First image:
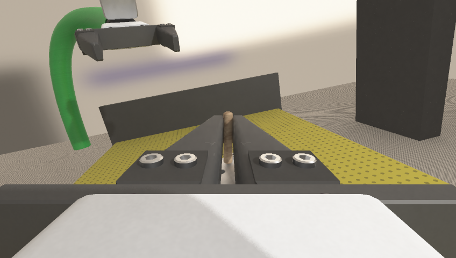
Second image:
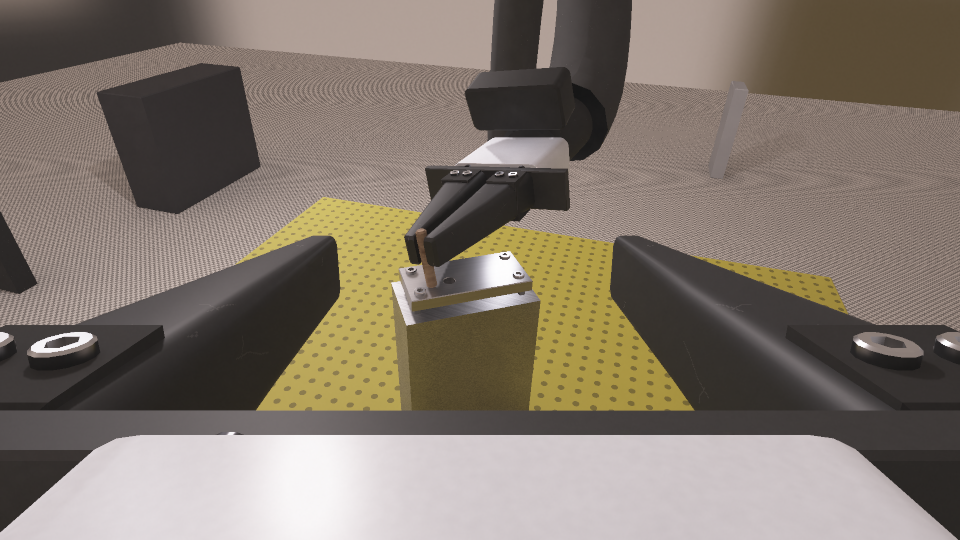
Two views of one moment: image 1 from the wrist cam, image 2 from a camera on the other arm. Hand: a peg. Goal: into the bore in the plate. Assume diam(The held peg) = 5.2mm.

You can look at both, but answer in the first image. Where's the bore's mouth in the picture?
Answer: (219, 171)

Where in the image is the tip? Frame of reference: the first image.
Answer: (228, 162)

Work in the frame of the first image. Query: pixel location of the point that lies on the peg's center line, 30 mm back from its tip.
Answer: (228, 112)

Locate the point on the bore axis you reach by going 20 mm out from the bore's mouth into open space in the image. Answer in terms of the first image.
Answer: (212, 137)

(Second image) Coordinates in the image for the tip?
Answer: (432, 286)

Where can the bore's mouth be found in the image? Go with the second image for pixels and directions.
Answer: (449, 280)

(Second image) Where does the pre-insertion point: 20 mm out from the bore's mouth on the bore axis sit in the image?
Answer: (449, 245)

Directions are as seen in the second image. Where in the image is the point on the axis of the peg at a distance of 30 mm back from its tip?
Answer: (420, 230)

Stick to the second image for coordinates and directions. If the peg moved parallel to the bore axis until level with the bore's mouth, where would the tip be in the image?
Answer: (432, 287)

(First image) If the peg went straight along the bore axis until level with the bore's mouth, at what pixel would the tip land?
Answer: (228, 163)

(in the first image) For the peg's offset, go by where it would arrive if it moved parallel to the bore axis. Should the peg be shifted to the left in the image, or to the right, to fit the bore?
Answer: It should be shifted to the left.

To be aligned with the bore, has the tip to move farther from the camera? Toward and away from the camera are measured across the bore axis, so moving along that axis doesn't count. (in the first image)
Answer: No

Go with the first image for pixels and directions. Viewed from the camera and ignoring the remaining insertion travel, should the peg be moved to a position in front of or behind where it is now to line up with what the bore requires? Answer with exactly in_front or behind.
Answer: in_front

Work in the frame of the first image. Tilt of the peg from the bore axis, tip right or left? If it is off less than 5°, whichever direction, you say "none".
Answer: Left

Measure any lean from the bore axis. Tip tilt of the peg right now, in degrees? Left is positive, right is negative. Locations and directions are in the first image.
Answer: +9.9°
